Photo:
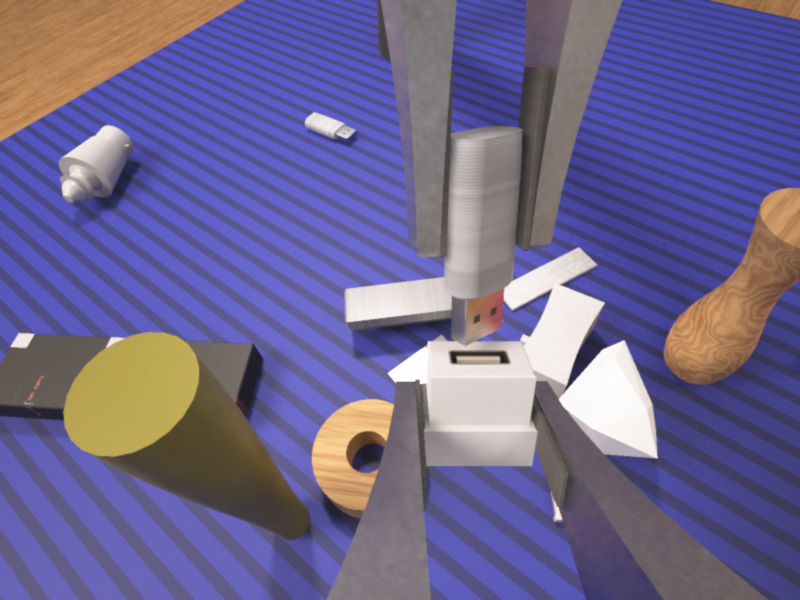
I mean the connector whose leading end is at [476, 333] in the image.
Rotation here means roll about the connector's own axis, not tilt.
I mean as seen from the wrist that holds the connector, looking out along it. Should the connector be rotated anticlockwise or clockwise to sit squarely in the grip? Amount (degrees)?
28 degrees clockwise
